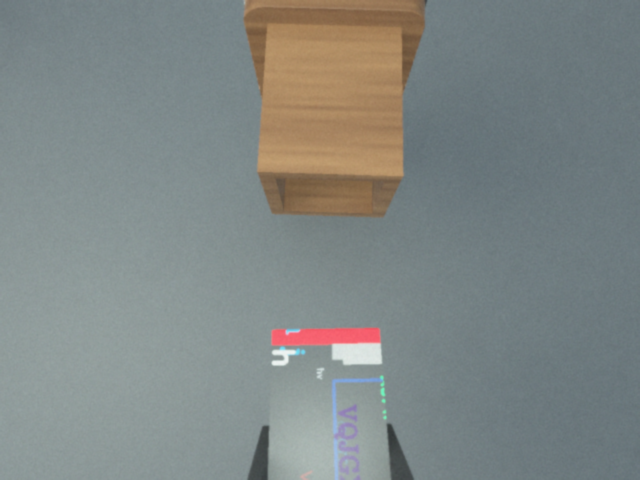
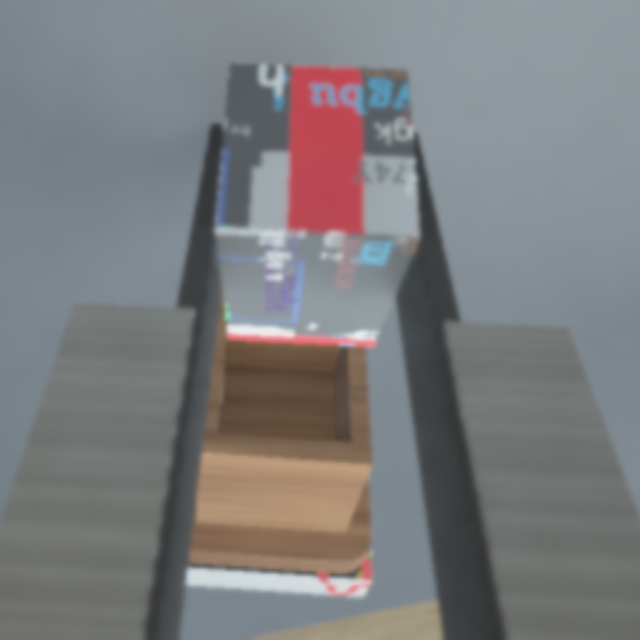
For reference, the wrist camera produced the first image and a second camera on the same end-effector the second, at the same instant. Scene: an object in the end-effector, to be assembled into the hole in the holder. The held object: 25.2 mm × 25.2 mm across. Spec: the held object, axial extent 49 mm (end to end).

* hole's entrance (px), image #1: (328, 197)
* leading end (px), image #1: (325, 341)
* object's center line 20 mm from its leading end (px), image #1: (327, 424)
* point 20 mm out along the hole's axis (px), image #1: (326, 267)
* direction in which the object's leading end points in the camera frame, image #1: [-0.02, -0.89, 0.45]
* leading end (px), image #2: (302, 272)
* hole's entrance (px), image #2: (286, 373)
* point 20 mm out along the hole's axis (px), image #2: (294, 327)
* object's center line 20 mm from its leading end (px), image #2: (307, 230)
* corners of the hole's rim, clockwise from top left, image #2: (228, 312), (346, 320), (351, 442), (218, 433)
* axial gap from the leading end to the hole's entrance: 39.6 mm
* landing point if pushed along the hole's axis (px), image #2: (285, 373)
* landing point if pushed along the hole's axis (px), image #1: (329, 197)

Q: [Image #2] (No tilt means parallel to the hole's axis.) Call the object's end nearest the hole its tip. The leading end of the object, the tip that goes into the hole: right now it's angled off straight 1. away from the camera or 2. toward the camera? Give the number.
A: 1

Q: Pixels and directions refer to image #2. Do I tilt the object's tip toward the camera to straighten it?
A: Yes.
